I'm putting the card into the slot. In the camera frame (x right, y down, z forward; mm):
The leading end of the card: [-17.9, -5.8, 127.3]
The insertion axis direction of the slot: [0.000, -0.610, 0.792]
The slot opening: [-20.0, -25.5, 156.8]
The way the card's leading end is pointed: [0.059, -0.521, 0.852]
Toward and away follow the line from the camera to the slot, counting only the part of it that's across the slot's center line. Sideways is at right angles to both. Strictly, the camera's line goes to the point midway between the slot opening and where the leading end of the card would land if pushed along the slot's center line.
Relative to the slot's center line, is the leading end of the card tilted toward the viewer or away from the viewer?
away
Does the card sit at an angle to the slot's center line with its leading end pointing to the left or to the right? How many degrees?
right, 5°
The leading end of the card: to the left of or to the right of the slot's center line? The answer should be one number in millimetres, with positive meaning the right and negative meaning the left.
1.5
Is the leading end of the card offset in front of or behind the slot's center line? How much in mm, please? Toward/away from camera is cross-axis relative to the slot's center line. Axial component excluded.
in front, 2.9 mm
